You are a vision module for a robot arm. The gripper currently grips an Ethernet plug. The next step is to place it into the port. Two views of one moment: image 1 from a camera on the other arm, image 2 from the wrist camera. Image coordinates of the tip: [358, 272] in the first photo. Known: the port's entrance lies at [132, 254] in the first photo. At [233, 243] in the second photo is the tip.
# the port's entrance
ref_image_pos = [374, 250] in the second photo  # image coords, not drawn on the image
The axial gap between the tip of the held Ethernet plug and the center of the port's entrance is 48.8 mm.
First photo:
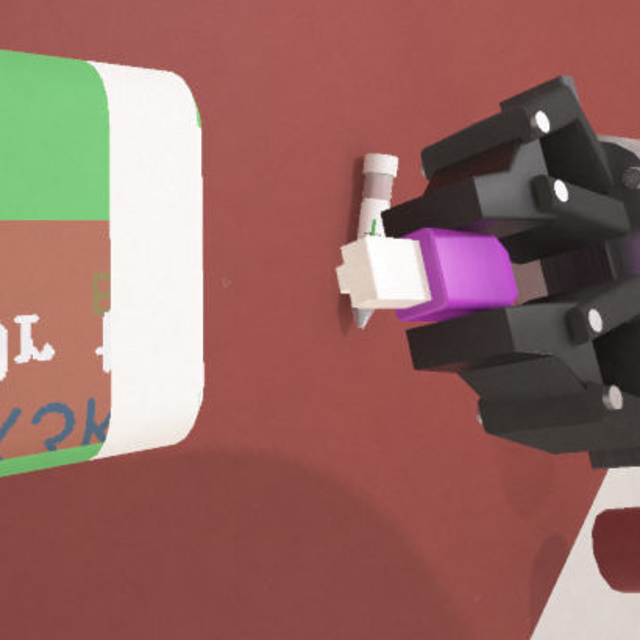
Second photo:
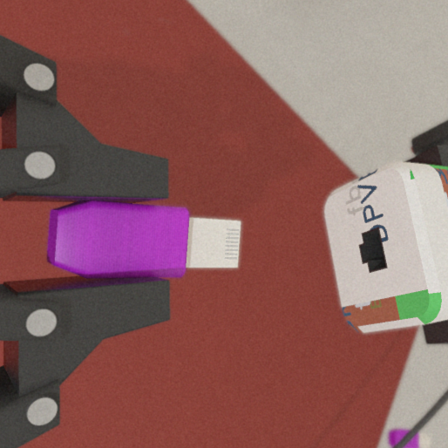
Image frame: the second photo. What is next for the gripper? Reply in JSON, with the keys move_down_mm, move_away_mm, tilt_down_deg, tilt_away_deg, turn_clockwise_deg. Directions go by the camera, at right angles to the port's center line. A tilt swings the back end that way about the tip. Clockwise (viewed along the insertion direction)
{"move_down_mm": 3.8, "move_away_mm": -2.3, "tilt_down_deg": 4, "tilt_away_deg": -1, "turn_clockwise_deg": -18}
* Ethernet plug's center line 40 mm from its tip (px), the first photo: [490, 278]
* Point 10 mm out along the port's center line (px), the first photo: [188, 253]
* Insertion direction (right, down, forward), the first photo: [-0.79, 0.00, -0.62]
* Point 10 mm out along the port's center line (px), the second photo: [350, 251]
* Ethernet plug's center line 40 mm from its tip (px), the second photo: [60, 237]
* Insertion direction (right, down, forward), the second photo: [0.78, 0.00, 0.62]
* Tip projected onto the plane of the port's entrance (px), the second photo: [368, 238]
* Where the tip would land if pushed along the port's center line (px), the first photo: [127, 283]
